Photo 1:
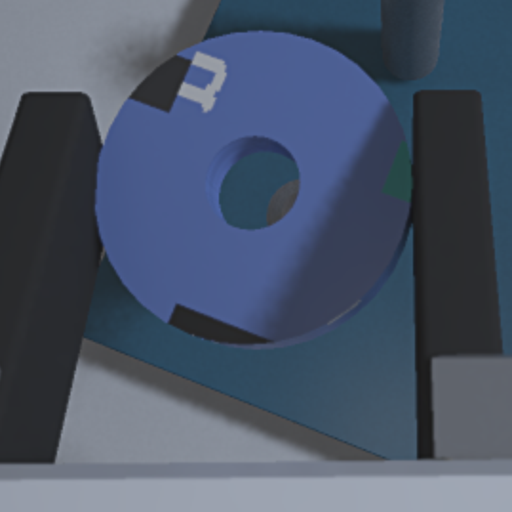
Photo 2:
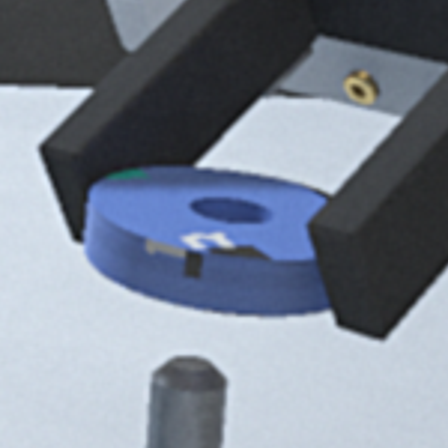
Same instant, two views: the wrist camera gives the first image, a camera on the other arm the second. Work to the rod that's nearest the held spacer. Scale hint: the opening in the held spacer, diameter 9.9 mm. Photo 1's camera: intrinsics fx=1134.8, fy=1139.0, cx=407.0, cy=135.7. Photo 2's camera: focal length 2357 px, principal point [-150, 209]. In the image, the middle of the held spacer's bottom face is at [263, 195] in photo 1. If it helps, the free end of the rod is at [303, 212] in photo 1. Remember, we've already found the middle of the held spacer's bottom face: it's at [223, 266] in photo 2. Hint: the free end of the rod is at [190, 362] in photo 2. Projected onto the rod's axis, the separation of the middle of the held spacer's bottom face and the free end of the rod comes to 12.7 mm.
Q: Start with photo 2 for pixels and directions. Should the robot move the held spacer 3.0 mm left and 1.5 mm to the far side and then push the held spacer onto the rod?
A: Not yet. Tilt the held spacer's upper end 3 degrees left, pivoting on its lower end. Then make that move, and slide it straight on.
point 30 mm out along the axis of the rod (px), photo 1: [278, 150]
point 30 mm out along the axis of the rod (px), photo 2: [209, 119]
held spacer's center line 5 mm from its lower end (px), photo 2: [229, 226]
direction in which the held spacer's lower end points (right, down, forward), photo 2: [-0.08, 0.95, 0.32]
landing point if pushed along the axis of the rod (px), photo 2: [215, 368]
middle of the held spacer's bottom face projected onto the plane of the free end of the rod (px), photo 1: [275, 218]
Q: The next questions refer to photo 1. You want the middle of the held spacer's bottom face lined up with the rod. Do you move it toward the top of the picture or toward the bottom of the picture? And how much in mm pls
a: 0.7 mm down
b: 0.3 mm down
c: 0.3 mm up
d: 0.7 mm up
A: d
